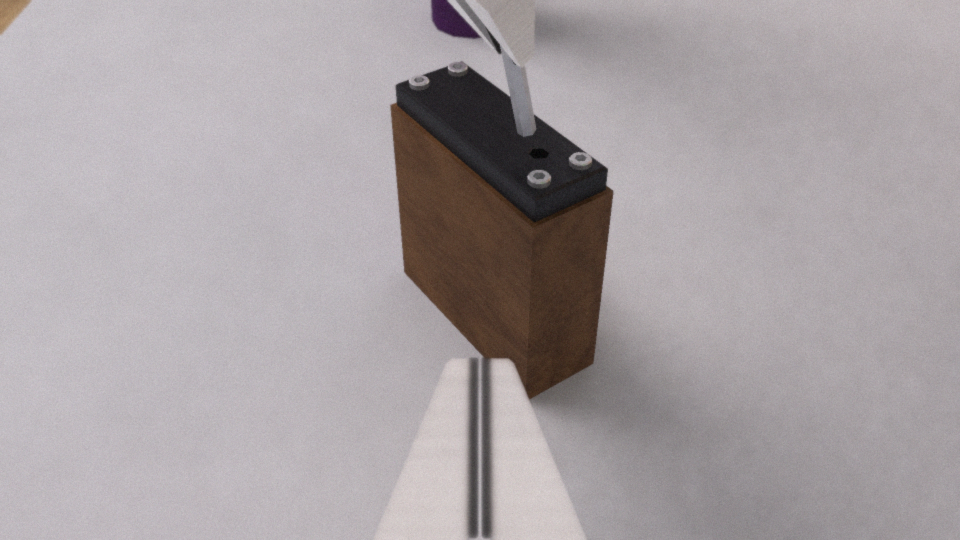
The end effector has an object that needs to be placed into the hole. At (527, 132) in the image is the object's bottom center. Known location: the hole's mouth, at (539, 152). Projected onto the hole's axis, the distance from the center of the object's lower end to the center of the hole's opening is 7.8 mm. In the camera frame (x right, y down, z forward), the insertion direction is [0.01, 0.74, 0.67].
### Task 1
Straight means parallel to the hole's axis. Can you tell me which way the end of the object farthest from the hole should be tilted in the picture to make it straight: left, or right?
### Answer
Right
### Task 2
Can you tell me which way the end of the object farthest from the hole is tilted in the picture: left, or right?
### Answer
Left
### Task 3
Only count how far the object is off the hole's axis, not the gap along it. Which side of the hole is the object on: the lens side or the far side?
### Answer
the lens side
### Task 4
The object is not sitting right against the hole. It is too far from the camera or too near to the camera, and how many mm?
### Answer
Too near to the camera, by 2 mm.
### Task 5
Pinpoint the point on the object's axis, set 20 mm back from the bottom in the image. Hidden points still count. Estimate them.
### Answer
(515, 69)
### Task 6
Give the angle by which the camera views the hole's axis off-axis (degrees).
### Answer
55 degrees
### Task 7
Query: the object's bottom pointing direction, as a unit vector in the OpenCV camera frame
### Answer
[0.19, 0.71, 0.68]
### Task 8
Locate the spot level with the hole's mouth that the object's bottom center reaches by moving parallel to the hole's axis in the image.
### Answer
(526, 155)
